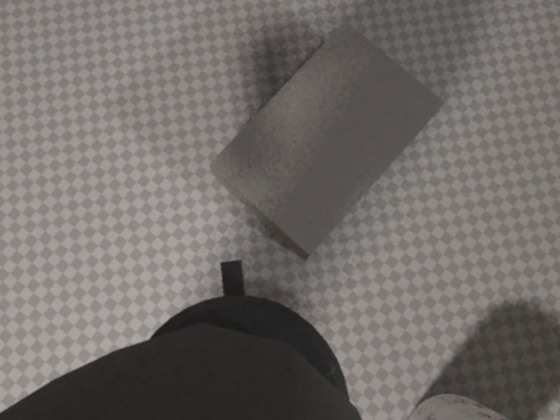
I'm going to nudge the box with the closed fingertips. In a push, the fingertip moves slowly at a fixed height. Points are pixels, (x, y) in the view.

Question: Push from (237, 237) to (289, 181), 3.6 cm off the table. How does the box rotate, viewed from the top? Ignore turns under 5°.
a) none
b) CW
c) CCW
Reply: a
